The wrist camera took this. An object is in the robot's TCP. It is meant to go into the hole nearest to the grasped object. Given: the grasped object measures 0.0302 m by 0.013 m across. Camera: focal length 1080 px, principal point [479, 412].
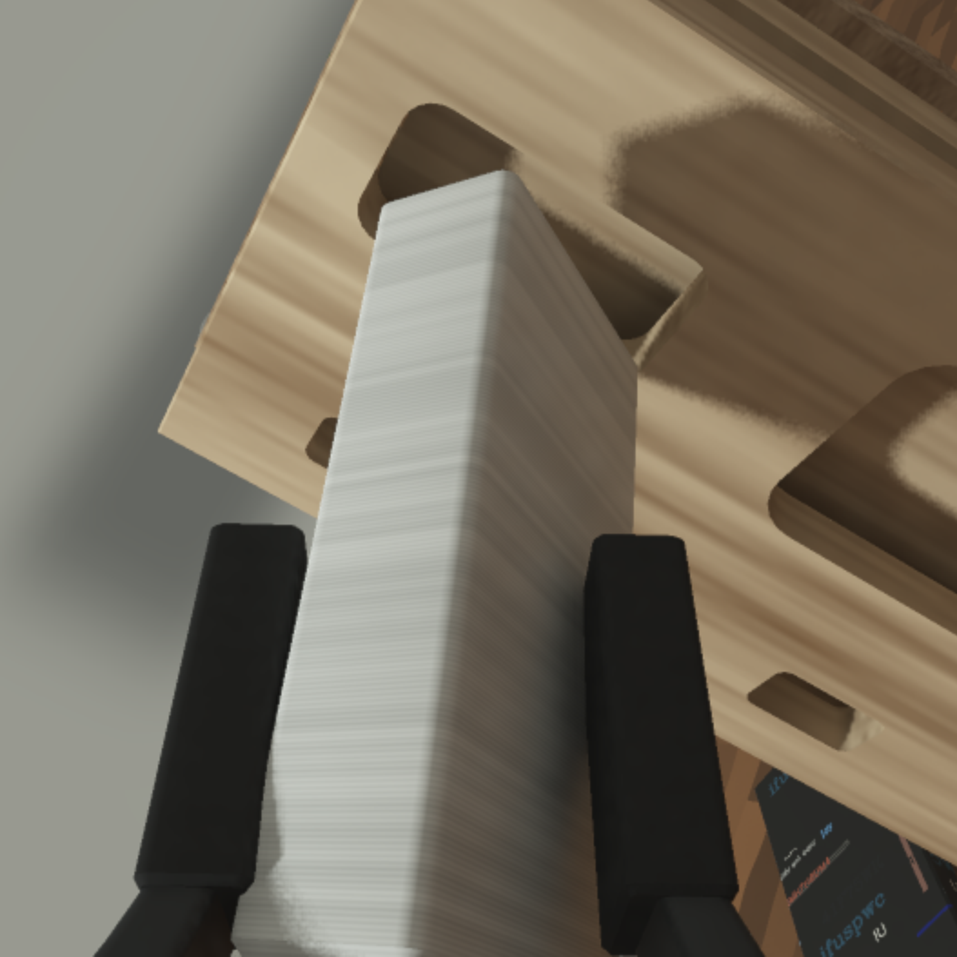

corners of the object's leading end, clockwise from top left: [392, 203], [508, 168], [630, 362], [529, 382]
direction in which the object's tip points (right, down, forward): [0.10, -0.84, 0.54]

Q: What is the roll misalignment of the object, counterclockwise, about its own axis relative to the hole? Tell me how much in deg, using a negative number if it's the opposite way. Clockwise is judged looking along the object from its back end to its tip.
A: -37.3

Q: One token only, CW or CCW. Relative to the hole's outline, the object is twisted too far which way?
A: CW

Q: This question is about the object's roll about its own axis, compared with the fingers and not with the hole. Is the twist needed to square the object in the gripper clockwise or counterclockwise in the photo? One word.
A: clockwise

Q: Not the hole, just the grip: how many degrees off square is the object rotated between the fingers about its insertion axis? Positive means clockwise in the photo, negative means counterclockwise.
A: -29.0°
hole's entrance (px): [529, 250]

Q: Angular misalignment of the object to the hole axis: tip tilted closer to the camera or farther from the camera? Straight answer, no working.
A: closer

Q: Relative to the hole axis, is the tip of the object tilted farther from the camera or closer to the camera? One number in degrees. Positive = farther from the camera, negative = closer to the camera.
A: -15.3
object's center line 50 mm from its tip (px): [459, 860]
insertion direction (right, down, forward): [0.22, -0.62, 0.75]
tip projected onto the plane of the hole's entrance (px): [540, 231]

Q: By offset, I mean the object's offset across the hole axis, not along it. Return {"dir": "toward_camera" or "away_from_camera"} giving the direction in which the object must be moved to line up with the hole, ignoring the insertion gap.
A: {"dir": "away_from_camera"}

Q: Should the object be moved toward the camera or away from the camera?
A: away from the camera
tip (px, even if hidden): [520, 289]

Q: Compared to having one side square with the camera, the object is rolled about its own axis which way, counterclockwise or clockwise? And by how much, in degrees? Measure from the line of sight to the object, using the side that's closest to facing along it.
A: counterclockwise, 28.9°

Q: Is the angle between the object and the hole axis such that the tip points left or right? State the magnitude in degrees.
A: left, 10.6°

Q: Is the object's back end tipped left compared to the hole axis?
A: no
